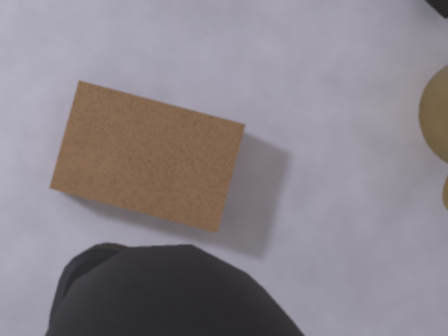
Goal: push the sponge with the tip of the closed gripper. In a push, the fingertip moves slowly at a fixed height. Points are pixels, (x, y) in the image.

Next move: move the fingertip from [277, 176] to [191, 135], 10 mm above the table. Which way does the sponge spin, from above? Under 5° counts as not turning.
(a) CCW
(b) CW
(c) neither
a
